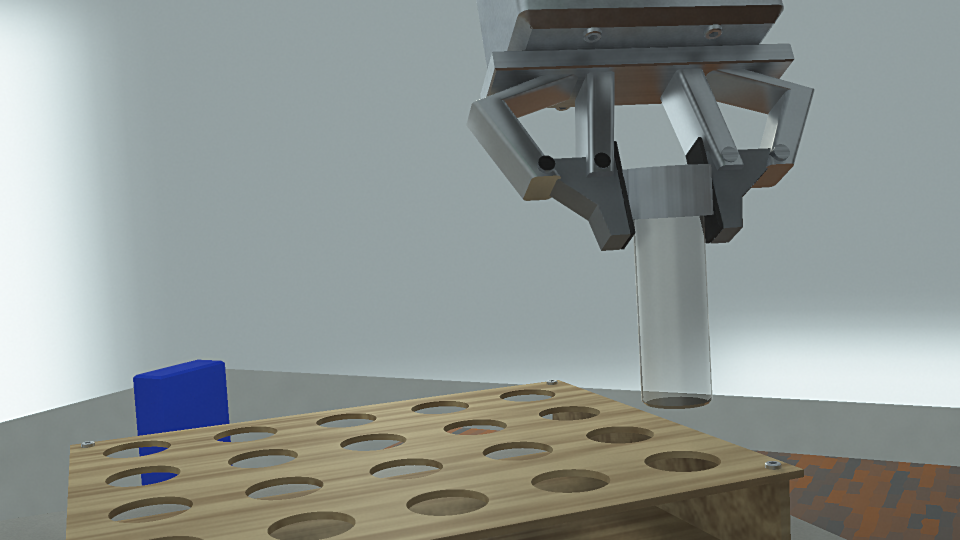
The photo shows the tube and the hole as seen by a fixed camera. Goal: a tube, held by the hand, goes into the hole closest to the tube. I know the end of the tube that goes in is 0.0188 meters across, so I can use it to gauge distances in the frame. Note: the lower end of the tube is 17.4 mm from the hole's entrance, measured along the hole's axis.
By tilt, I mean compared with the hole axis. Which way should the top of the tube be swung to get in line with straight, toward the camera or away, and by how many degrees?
Toward the camera, 1.6°

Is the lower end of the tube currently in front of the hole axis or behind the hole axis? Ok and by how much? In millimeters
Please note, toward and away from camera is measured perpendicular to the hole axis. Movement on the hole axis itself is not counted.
in front, 5 mm

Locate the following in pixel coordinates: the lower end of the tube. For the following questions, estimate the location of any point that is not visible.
[677, 402]

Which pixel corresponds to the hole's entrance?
[682, 461]

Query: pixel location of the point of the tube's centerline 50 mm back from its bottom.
[668, 216]

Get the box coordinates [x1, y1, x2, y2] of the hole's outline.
[644, 450, 721, 471]

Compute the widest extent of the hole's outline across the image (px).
77 px

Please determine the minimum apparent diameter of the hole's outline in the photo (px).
21 px

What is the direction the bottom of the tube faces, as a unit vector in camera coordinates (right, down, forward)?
[0.06, 1.00, 0.06]

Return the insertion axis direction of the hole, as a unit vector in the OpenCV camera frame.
[0.05, 1.00, 0.08]

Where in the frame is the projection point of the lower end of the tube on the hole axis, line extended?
[680, 398]

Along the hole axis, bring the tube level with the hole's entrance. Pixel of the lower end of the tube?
[679, 466]

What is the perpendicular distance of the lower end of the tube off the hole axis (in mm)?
5 mm

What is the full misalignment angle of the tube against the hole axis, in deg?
1.7 degrees
